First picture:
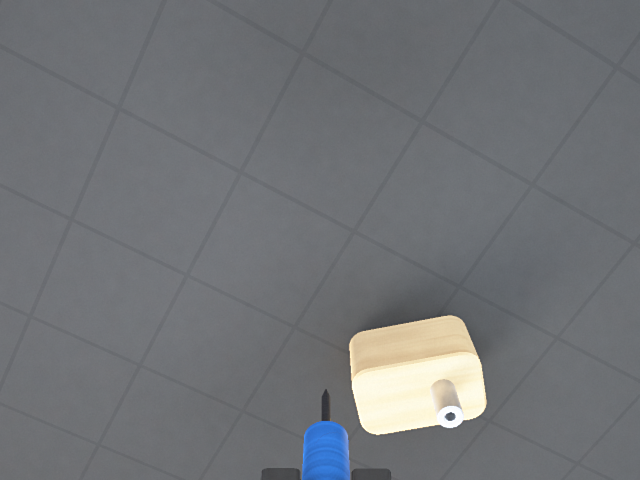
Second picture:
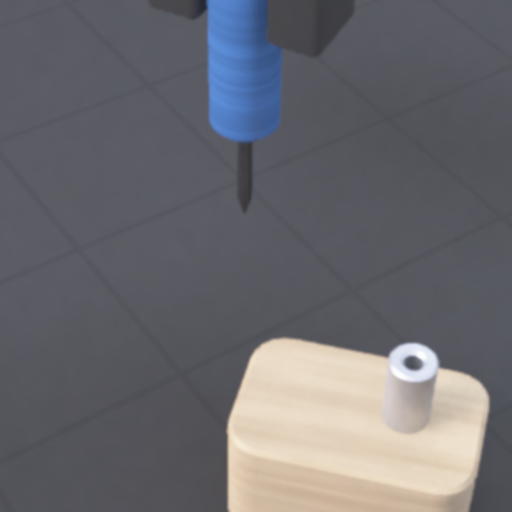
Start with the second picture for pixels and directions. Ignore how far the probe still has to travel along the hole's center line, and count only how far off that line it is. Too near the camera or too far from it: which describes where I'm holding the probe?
Too far from it.

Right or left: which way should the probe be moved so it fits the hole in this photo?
right

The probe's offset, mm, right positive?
-28.8 mm
